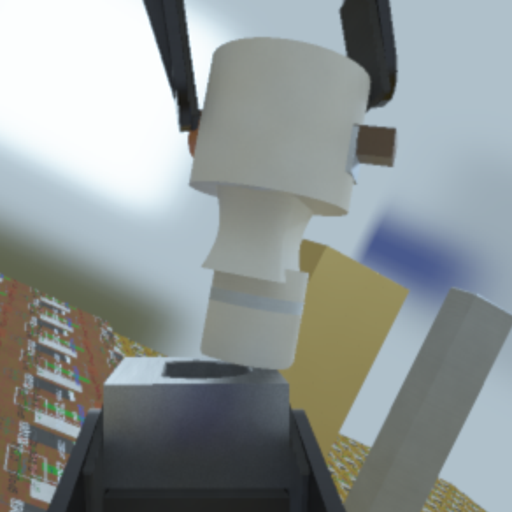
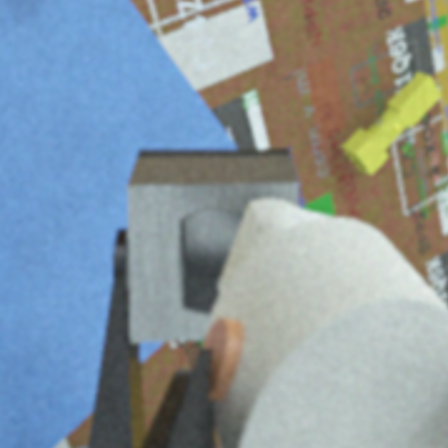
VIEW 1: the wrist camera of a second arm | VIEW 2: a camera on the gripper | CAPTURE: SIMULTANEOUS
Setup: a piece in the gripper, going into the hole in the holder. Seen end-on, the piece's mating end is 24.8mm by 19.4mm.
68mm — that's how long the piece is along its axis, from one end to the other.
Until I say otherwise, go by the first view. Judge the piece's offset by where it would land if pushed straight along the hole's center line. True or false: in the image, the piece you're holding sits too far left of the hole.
False

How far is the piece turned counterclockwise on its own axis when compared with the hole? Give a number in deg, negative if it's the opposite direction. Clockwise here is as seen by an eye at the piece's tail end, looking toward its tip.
-19.4

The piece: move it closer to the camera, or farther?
Closer

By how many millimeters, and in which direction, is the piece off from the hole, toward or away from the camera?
4.3 mm away from the camera

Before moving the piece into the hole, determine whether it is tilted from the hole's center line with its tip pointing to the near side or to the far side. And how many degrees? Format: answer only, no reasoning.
1.3 degrees to the far side

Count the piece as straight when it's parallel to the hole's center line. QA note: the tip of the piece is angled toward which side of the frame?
Left

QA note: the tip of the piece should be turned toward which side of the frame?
Right
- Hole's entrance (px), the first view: [196, 368]
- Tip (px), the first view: [240, 356]
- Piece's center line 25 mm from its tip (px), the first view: [258, 252]
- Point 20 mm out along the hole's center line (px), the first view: [196, 281]
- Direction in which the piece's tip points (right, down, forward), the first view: [-0.18, 0.98, -0.04]
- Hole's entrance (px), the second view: [214, 263]
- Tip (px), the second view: [262, 249]
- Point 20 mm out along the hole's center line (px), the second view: [213, 304]
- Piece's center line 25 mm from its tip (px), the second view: [290, 302]
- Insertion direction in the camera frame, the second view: [-0.15, -0.22, 0.96]
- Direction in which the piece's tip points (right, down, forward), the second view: [-0.32, -0.24, 0.92]
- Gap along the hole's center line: 2.2 mm
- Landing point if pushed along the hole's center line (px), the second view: [261, 245]
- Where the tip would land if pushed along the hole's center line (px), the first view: [240, 365]
